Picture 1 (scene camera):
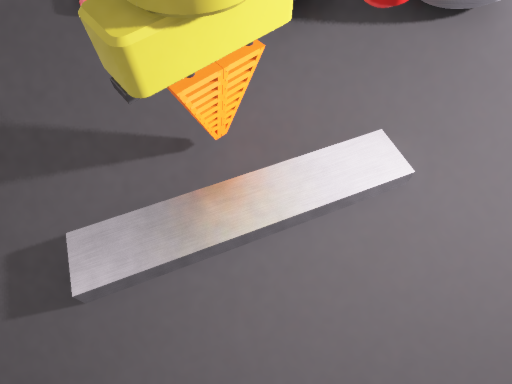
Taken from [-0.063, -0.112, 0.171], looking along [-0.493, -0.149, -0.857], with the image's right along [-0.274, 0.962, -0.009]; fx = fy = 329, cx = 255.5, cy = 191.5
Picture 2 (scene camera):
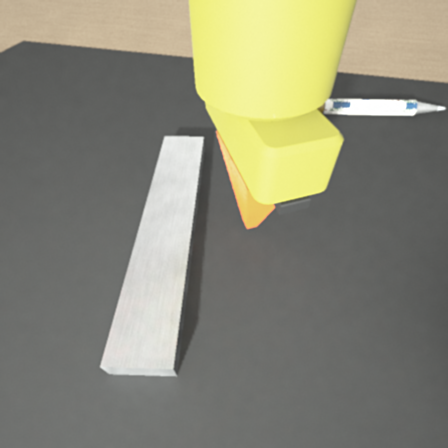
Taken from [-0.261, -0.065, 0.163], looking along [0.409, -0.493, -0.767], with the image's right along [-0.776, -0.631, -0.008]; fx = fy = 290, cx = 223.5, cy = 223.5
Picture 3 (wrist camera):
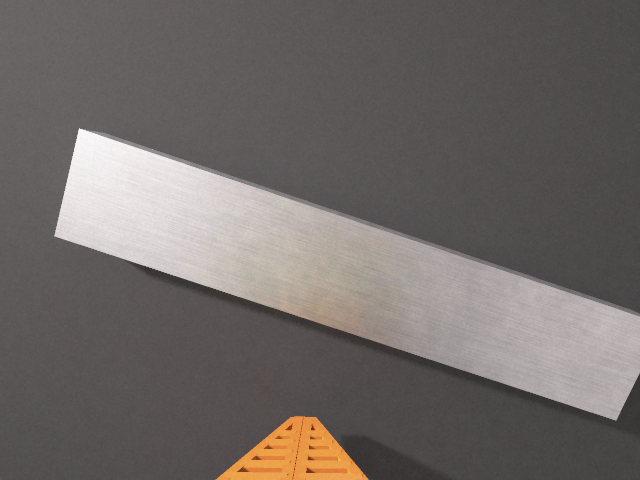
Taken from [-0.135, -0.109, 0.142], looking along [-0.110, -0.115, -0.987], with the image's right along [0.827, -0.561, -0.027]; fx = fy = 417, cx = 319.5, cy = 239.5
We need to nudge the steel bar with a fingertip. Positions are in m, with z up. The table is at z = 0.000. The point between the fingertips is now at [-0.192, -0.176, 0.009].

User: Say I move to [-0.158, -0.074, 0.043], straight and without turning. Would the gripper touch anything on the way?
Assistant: No
